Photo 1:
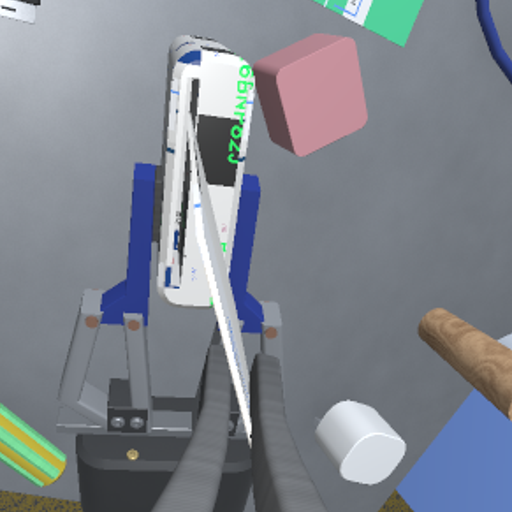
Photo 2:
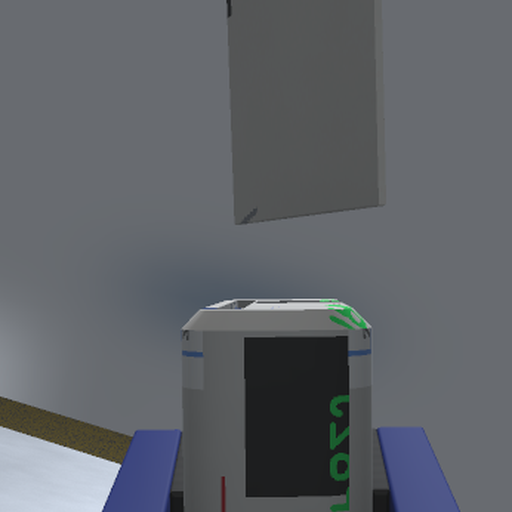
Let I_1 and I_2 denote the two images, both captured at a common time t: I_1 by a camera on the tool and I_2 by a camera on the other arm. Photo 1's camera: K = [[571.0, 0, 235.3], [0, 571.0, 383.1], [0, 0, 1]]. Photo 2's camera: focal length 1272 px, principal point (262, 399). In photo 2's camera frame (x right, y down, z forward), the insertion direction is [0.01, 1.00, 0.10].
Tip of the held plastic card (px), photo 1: (214, 221)
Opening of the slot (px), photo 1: (183, 192)
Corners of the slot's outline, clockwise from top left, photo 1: (187, 77), (200, 78), (180, 286), (170, 285)
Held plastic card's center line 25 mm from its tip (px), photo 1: (219, 257)
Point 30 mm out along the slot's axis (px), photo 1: (188, 227)
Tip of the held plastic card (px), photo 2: (298, 216)
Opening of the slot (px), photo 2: (239, 303)
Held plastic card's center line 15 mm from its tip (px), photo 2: (295, 100)
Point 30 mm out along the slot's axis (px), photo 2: (237, 77)
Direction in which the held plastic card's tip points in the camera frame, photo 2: [0.03, 0.99, 0.11]
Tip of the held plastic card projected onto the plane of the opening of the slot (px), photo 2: (299, 303)
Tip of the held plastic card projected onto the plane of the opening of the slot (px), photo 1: (210, 209)

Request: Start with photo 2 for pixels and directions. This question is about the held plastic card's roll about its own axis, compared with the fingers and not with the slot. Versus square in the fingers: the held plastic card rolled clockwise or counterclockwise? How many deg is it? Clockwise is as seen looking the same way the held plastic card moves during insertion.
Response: Counterclockwise, 25°

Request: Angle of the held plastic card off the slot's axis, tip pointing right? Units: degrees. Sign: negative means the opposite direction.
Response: +1

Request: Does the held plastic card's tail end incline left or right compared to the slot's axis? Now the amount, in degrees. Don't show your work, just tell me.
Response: Left, 1°

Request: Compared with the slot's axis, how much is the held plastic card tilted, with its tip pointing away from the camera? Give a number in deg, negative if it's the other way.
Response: +1

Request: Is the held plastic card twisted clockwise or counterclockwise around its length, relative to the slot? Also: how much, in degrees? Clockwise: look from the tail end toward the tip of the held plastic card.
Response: Counterclockwise, 20°

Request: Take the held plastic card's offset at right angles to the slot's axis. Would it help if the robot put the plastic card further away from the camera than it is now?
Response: Yes

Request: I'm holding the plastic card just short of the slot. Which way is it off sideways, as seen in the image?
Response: Right.

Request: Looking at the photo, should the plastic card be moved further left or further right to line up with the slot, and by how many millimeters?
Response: Further left, 7.9 mm

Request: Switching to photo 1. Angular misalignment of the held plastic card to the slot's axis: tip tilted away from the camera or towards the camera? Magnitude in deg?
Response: 0°
